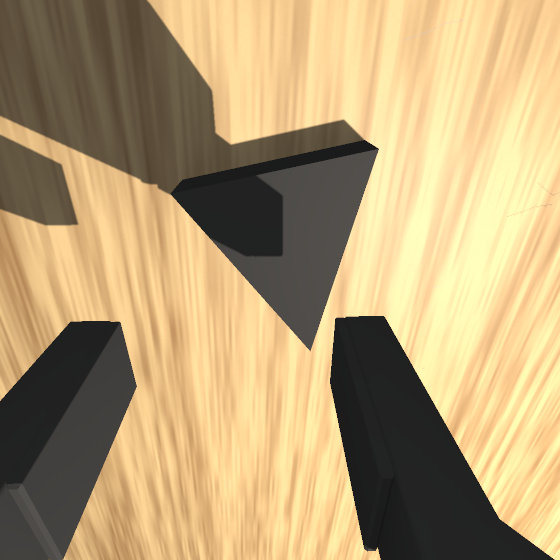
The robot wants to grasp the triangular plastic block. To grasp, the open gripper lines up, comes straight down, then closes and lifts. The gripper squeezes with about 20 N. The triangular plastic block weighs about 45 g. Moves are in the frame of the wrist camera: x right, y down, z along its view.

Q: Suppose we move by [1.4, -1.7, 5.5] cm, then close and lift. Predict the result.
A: It's held firmly, and lifts cleanly.
